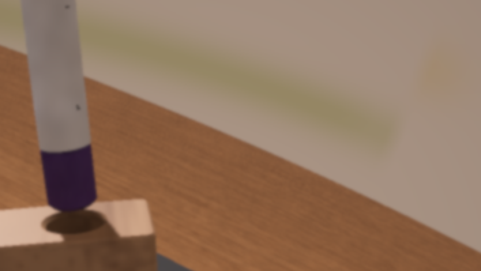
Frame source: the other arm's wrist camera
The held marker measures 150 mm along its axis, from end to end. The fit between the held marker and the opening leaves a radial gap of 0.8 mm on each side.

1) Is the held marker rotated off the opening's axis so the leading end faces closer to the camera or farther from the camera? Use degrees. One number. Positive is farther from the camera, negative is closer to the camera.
0

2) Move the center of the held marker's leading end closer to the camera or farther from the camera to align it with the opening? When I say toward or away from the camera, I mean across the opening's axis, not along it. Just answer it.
Closer

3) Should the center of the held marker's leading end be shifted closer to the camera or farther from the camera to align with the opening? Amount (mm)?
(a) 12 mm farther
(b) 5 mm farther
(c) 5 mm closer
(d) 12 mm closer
c

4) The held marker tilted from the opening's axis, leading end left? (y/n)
No

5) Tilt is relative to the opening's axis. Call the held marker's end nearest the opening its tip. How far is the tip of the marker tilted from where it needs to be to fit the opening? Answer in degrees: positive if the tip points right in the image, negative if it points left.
+2°

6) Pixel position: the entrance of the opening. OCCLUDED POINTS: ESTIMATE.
[74, 221]

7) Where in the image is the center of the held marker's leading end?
[72, 203]

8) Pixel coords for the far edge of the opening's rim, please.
[73, 211]

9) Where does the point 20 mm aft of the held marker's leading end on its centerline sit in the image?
[62, 123]

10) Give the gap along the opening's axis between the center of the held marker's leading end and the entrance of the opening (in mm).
2

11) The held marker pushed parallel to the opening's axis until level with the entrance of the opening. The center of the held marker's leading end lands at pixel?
[73, 213]

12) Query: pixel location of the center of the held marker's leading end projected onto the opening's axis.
[73, 211]
